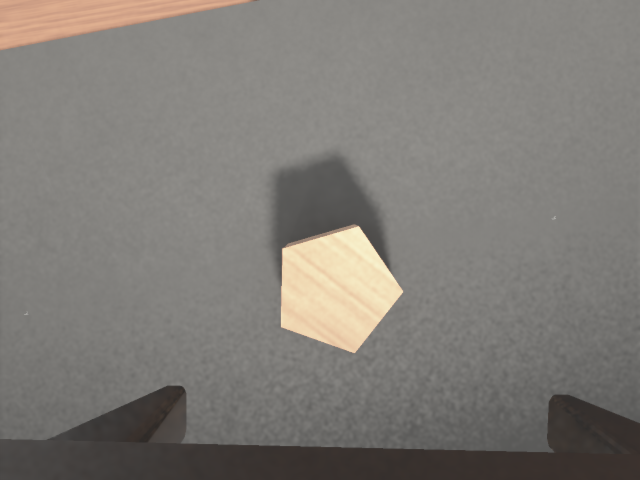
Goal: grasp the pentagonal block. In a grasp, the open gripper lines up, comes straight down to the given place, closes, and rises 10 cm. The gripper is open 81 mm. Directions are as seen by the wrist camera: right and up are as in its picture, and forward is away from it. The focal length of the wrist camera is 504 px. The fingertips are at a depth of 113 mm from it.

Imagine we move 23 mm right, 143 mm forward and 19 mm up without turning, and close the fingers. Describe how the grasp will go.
A finger hits the pentagonal block on the way in.

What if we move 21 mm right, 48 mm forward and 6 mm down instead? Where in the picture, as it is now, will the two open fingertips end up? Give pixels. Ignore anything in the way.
(291, 379) and (545, 384)

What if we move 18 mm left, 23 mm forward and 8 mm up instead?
(140, 355) and (441, 361)
